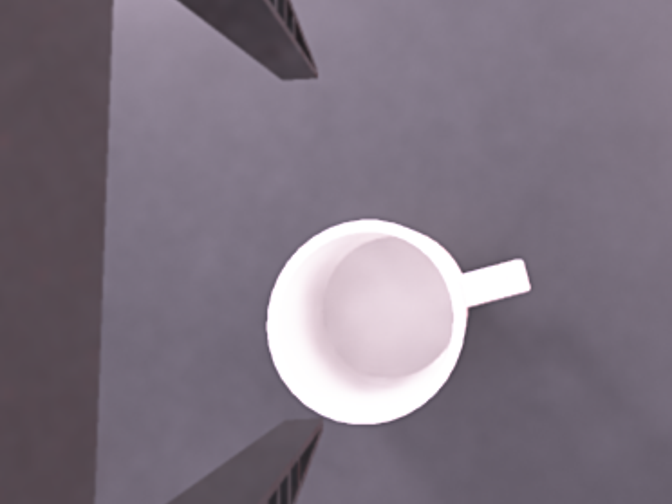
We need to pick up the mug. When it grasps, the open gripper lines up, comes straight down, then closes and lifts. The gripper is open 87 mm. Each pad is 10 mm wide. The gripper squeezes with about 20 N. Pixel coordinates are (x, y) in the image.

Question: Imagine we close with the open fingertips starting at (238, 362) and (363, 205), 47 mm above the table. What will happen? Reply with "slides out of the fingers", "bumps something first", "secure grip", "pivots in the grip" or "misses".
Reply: slides out of the fingers
